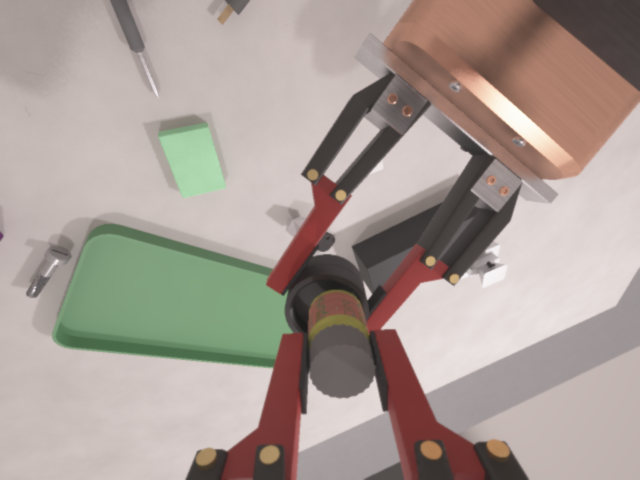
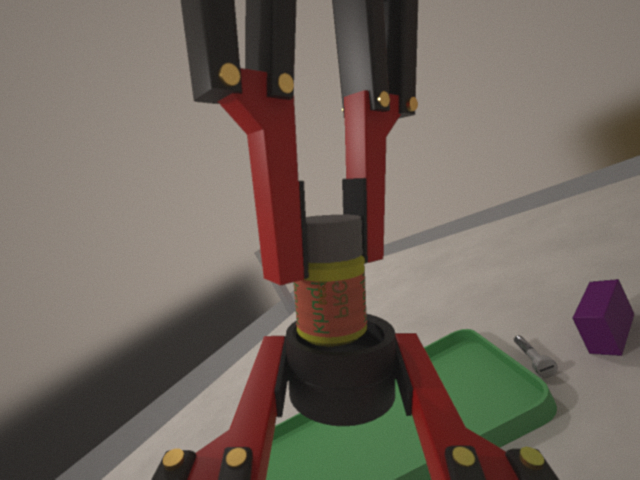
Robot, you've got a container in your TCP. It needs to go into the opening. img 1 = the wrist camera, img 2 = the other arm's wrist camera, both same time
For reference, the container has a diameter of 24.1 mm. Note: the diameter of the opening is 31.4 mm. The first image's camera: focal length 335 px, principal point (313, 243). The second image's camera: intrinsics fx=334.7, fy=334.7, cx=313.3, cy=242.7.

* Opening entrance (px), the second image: (339, 329)
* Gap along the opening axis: 1 mm
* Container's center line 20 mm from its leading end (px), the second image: (329, 277)
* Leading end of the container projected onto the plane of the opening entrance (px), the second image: (332, 333)
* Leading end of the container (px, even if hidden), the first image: (335, 311)
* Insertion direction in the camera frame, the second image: [0.04, 0.99, 0.15]
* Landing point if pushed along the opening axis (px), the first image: (335, 310)
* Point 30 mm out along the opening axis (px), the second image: (337, 247)
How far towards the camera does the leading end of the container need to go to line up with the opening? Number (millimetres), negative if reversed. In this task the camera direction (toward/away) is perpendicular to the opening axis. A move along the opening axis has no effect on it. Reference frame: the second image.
-3
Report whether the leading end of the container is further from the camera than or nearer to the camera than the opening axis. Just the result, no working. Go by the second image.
Nearer
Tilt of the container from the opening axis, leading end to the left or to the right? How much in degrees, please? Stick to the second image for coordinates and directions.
1° right
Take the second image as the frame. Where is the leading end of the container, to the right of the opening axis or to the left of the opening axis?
Left
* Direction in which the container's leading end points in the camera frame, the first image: [0.00, -0.33, 0.94]
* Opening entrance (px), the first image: (326, 312)
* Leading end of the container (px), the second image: (332, 332)
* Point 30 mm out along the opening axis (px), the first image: (326, 356)
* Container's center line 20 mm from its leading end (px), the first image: (338, 337)
